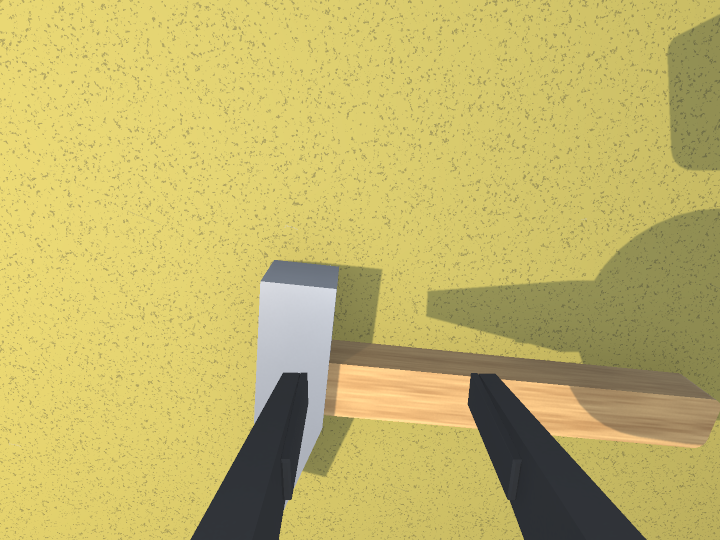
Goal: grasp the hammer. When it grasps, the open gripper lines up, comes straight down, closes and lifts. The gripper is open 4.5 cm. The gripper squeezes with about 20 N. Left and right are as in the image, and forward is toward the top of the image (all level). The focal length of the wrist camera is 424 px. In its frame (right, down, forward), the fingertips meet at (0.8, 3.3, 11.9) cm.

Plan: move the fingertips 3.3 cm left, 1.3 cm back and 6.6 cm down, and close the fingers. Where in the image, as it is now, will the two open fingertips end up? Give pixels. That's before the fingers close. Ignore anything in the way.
(249, 329) and (352, 329)

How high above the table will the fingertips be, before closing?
0.7 cm

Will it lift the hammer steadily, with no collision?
Yes
